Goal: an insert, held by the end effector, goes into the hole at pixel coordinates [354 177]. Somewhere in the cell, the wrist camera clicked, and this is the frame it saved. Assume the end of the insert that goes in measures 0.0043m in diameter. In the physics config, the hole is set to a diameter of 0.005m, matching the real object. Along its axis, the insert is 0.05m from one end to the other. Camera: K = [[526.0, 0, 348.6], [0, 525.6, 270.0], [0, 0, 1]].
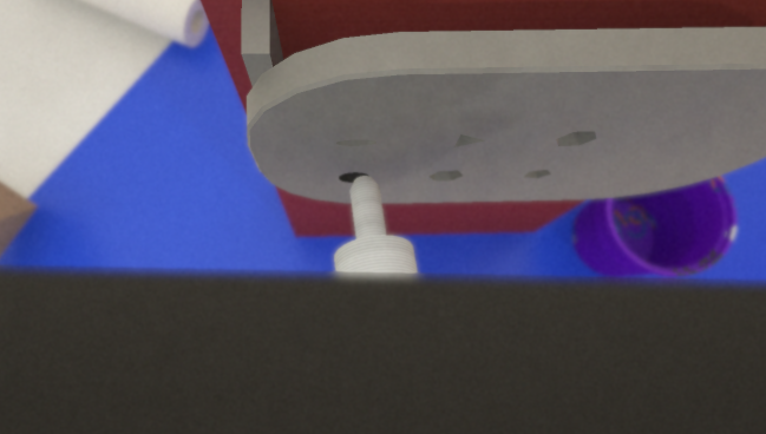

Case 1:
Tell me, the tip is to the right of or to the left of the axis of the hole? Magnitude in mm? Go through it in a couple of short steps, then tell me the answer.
Tip at [363, 181], hole at [354, 177]
Gap along the axis ≈ 2.4 mm
Pushed straight in, it lands at [363, 166]
Its miss has a component of 9.2 px right
Scale that way ≈ 6.55 px/mm
Offset = 9.2 / 6.55 = 1.4 mm
Answer: 1.4 mm right
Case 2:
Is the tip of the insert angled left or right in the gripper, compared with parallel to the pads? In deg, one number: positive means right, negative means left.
-7
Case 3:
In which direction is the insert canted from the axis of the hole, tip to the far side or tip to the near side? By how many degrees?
15° to the far side
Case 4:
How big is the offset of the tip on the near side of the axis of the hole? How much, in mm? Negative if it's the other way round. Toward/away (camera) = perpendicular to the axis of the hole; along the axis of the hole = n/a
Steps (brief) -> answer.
Tip at [363, 181], hole at [354, 177]
Gap along the axis ≈ 2.4 mm
Pushed straight in, it lands at [363, 166]
Its miss has a component of 11.3 px to the near side
Scale that way ≈ 2.21 px/mm
Offset = 11.3 / 2.21 = 5.1 mm
Answer: +5.1
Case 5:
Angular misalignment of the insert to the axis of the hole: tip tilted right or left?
Left
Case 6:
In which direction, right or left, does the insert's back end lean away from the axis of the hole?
Right
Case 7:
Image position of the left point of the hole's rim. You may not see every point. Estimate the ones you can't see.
[338, 178]
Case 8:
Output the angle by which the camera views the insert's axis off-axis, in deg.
57
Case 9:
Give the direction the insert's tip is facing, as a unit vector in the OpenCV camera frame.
[-0.11, -0.91, 0.40]
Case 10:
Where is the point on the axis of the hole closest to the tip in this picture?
[354, 192]
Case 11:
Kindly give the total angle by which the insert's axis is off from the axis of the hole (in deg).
16
